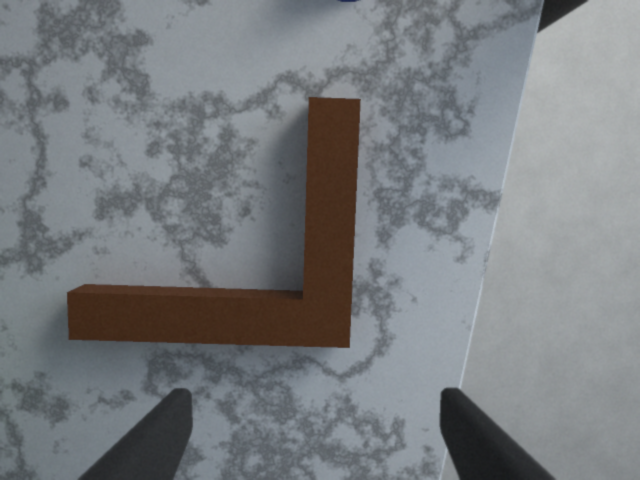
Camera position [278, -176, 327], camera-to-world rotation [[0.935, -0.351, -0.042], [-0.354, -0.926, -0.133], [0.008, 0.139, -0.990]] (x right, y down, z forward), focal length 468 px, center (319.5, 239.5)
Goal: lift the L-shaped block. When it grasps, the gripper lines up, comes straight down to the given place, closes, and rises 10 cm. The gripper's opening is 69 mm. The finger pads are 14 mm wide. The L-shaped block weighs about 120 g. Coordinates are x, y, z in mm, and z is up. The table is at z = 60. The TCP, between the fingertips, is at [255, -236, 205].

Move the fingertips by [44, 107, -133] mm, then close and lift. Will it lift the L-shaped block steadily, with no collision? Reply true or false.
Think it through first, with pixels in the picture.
Open fingertips: [255, 76] and [387, 77]
Their height above the table: 12 mm
Way in: clear.
Between the pads: nothing. They close 4 mm to the side of it.
Answer: false
